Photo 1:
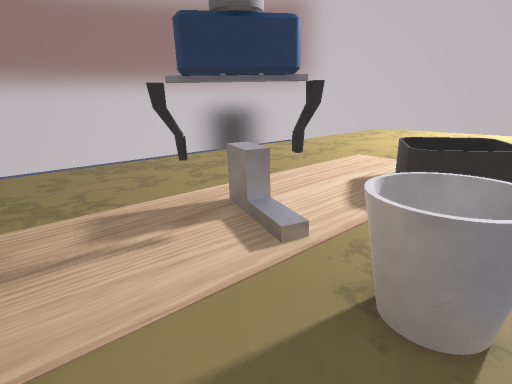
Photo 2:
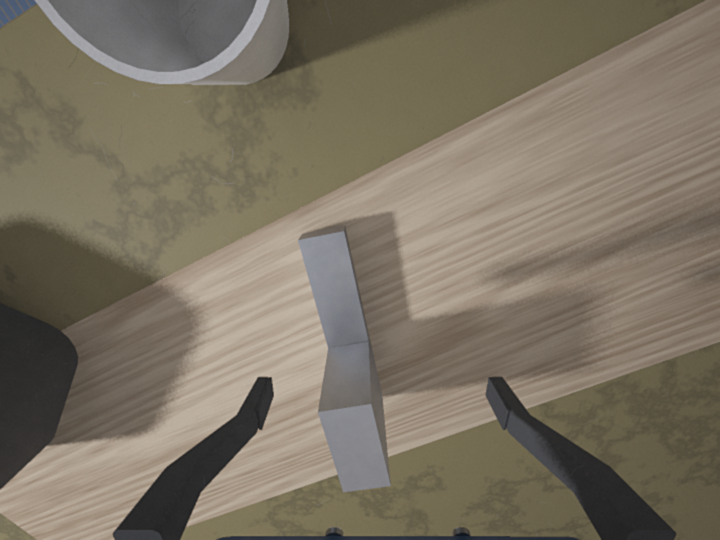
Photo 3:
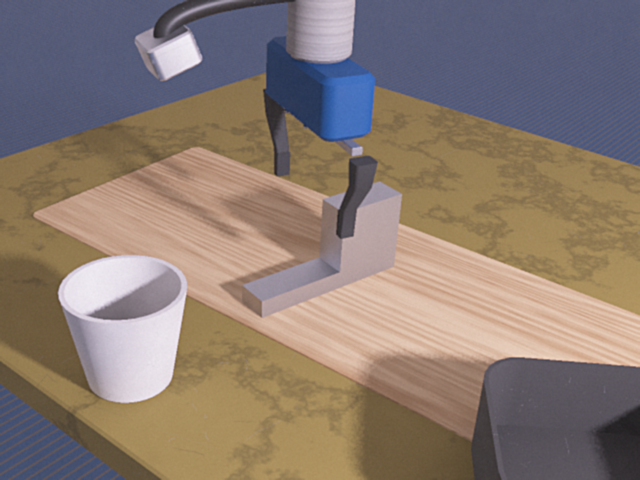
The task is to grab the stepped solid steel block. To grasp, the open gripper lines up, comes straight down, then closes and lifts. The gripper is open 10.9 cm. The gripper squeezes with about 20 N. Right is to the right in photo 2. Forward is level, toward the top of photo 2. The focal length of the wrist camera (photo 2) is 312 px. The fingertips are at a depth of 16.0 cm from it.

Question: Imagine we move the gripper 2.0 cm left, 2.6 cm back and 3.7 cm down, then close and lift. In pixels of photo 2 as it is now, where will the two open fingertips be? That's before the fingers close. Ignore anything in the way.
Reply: (261, 377) and (428, 377)

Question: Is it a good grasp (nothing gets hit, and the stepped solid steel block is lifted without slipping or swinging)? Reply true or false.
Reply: true
